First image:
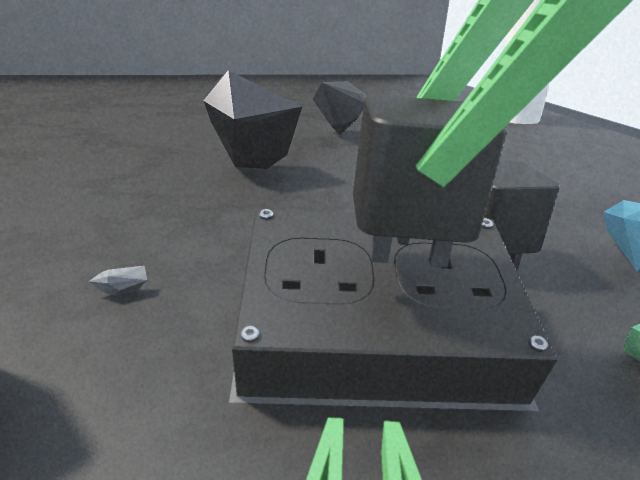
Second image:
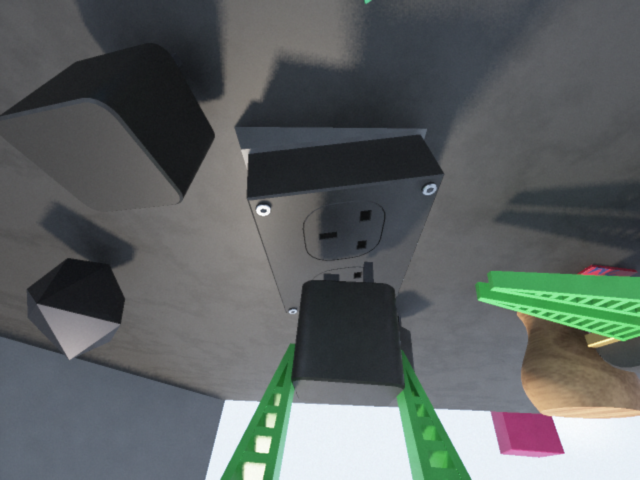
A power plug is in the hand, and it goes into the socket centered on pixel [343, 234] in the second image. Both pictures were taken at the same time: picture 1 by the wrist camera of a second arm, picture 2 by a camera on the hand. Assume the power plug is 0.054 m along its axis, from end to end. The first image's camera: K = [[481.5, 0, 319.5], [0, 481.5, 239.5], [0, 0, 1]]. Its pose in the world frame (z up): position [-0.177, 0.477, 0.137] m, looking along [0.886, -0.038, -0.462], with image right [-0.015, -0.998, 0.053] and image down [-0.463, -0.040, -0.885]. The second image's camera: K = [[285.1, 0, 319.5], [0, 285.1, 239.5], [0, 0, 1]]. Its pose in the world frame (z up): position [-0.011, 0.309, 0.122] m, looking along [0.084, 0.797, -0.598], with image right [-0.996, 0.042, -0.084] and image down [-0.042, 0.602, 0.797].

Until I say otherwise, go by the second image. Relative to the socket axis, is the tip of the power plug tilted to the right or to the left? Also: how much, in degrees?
Right, 11°
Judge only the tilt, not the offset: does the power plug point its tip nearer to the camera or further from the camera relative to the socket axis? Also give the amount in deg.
Further, 3°
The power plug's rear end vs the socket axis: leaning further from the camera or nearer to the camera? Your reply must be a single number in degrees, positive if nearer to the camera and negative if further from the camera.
3
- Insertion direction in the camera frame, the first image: [-0.06, 0.77, 0.64]
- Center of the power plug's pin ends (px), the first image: x=404, y=249
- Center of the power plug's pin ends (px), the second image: x=346, y=276
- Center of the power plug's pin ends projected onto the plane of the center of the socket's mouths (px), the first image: x=399, y=271
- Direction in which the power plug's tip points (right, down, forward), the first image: [-0.08, 0.88, 0.48]
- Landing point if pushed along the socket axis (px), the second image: x=342, y=257
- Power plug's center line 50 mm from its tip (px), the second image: x=345, y=383
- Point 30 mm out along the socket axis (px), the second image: x=356, y=290
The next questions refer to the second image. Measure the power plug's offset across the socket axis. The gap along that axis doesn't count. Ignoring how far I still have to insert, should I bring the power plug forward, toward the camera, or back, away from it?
I should bring it forward.
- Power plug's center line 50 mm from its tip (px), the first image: x=428, y=122
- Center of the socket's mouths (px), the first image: x=448, y=273
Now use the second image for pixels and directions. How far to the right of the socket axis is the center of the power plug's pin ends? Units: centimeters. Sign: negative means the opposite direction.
-0.32
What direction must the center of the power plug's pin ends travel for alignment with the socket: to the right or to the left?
Right
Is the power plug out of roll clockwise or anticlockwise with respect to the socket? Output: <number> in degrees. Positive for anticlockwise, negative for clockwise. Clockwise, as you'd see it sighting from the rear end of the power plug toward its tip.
-1
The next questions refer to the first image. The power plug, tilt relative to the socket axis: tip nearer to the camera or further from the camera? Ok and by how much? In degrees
Nearer, 11°
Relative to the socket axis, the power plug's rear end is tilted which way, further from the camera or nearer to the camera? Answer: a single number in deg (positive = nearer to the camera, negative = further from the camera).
-11
